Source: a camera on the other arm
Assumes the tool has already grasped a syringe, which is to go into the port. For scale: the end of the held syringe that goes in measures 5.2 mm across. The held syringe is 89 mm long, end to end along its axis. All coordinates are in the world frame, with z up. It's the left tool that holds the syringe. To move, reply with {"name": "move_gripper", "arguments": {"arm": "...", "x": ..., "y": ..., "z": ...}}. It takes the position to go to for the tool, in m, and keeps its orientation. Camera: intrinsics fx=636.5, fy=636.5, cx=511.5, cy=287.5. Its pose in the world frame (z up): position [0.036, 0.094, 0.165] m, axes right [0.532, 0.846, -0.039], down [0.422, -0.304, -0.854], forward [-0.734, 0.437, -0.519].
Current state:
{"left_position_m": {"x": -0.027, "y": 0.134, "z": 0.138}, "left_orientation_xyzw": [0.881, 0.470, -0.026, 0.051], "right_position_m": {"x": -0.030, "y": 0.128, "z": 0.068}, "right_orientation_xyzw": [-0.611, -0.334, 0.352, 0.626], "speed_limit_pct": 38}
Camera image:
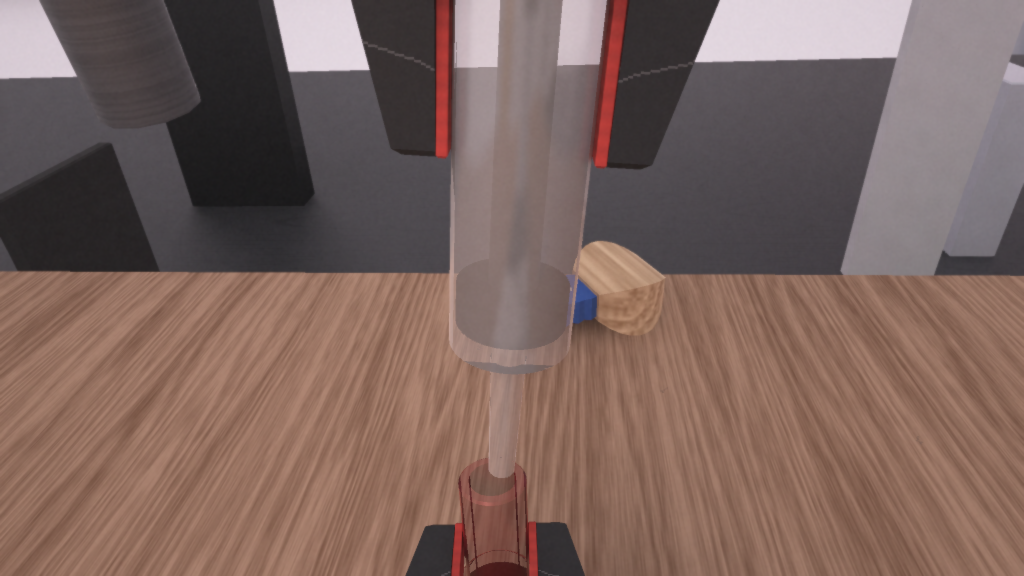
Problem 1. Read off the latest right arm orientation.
[-0.611, -0.334, 0.352, 0.626]

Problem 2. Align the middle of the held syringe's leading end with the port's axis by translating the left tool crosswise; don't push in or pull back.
{"name": "move_gripper", "arguments": {"arm": "left", "x": -0.030, "y": 0.134, "z": 0.138}}

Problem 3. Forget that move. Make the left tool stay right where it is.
{"name": "move_gripper", "arguments": {"arm": "left", "x": -0.027, "y": 0.134, "z": 0.138}}
